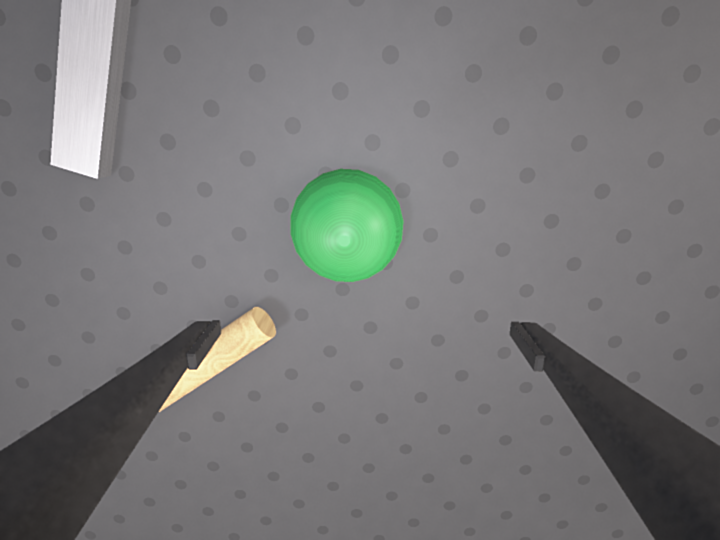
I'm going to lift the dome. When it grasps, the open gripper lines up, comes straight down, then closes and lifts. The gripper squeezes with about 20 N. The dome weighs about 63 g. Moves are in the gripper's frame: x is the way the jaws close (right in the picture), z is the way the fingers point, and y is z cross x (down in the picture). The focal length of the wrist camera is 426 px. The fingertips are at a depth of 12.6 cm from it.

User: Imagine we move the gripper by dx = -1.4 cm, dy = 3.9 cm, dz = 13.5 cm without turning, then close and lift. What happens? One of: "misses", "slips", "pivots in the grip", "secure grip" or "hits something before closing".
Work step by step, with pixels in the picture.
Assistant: Open fingertips: (275, 284) and (411, 284)
Their height above the table: 2.6 cm
Way in: clear.
Between the pads: nothing. They close 0.3 cm to the side of it.
Answer: misses

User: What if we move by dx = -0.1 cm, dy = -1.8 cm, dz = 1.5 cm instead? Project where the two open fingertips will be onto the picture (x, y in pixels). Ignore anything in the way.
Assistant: (228, 253) and (499, 253)

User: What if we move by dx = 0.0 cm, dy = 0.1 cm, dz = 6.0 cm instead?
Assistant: (265, 264) and (464, 265)
